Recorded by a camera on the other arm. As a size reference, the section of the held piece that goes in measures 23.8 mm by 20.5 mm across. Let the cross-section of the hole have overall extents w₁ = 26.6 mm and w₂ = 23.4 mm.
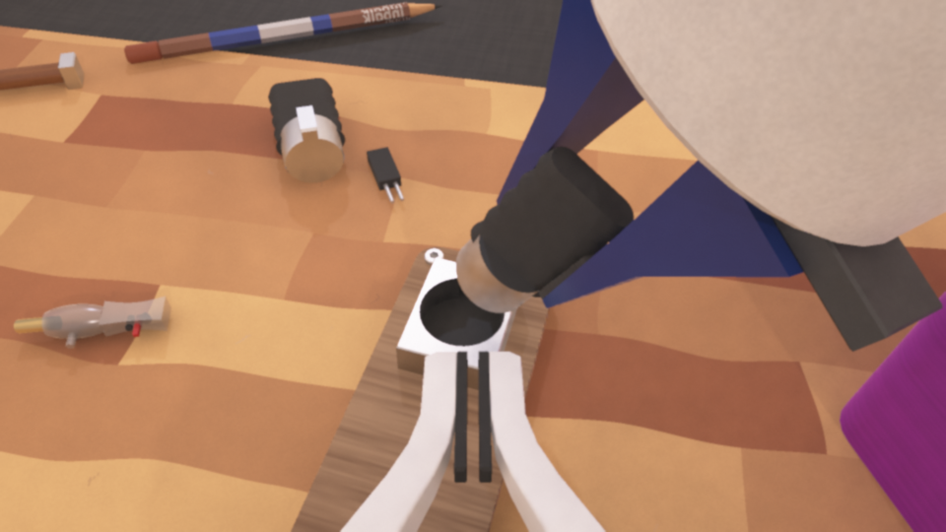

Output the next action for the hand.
Tilt the held piece's back end 27 degrees left and 8 degrees away from the camera, pivoting on its tip. Twist it 14 degrees counterclockwise, as seen from its back end. Move the held piece 6.8 mm left and 2.1 mm away from the camera. Then push it straight in.
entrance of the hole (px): (462, 310)
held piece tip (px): (490, 277)
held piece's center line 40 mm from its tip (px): (586, 192)
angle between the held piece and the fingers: 0 degrees
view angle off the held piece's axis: 42 degrees
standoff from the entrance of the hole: 17.4 mm
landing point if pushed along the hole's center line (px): (486, 318)
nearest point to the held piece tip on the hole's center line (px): (463, 269)
